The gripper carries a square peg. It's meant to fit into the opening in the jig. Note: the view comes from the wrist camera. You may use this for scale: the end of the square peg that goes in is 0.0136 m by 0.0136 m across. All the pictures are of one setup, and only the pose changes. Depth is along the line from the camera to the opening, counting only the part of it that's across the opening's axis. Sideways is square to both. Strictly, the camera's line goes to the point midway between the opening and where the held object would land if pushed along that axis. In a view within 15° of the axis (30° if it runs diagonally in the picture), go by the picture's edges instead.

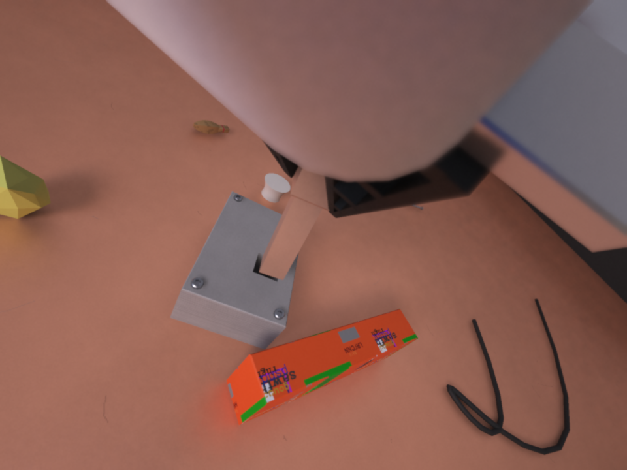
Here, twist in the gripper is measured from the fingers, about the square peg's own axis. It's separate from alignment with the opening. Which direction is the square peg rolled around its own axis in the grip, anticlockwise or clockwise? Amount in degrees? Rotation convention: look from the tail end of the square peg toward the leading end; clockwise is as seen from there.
29° anticlockwise

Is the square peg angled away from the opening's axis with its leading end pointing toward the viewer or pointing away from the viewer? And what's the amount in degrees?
7° toward

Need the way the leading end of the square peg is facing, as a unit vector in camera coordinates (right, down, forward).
[-0.42, 0.75, 0.51]

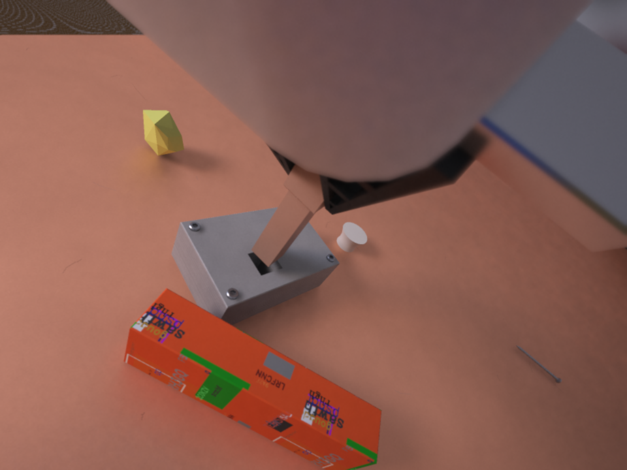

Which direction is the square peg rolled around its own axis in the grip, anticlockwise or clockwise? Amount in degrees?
0°

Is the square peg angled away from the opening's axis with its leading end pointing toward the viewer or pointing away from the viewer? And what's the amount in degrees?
2° away

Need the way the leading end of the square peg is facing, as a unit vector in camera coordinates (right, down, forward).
[-0.49, 0.60, 0.64]

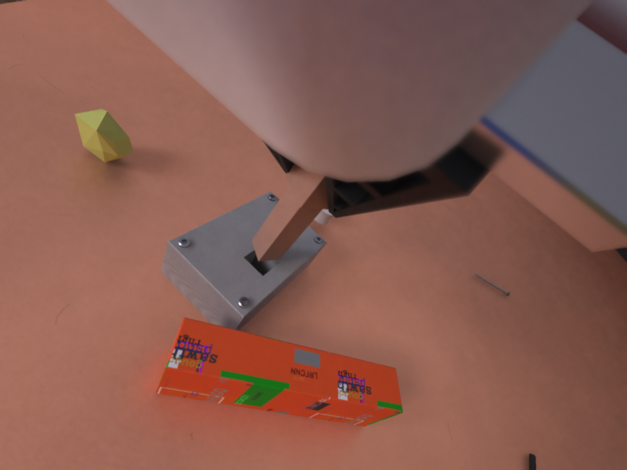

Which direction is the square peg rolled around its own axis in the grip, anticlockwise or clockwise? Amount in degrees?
29° clockwise

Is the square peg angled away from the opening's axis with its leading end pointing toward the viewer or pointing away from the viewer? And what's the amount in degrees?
1° away

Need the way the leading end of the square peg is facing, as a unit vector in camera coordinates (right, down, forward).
[-0.51, 0.56, 0.65]

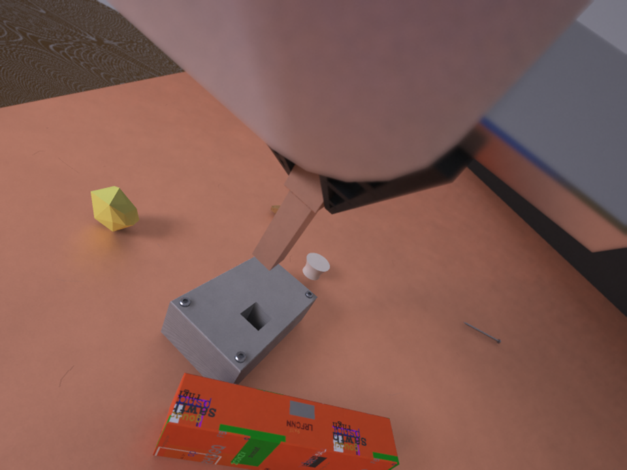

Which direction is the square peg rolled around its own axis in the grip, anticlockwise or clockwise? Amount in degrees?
0°

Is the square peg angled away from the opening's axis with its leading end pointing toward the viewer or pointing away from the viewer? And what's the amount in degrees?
7° away

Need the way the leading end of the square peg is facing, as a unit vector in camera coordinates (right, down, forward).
[-0.48, 0.64, 0.60]

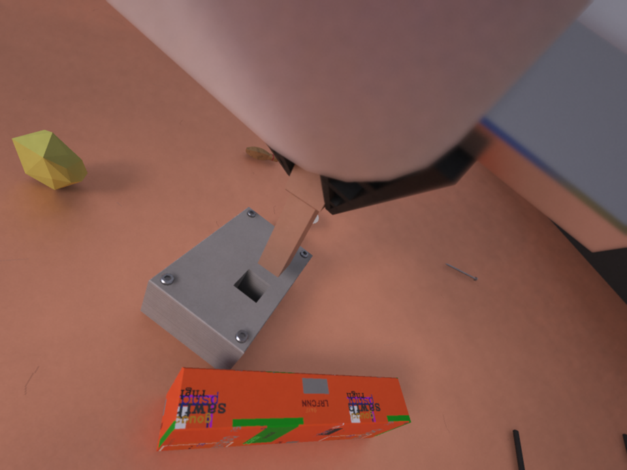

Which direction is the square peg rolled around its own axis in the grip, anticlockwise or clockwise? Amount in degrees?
6° anticlockwise

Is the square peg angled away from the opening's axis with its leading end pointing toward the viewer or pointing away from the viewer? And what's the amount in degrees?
3° toward

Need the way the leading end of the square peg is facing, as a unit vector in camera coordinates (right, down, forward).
[-0.41, 0.71, 0.57]
